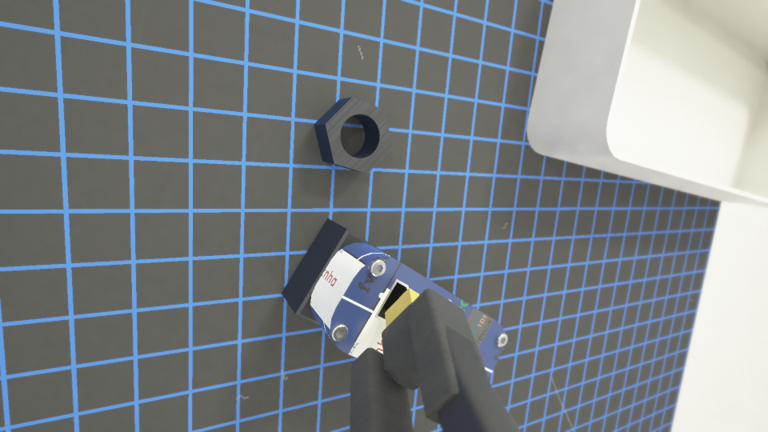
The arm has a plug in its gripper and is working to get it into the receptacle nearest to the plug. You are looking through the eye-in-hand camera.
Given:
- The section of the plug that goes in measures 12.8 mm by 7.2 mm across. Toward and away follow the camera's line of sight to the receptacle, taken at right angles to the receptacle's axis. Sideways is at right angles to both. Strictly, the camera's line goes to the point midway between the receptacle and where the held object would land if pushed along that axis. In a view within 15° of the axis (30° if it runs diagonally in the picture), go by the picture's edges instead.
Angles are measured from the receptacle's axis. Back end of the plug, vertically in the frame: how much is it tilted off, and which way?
26.7°, down
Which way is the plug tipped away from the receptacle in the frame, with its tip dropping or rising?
rising
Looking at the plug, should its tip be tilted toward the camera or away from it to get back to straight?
toward
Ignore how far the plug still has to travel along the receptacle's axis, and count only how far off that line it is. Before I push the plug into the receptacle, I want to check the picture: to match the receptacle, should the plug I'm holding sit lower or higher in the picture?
lower
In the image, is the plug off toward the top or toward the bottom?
Top
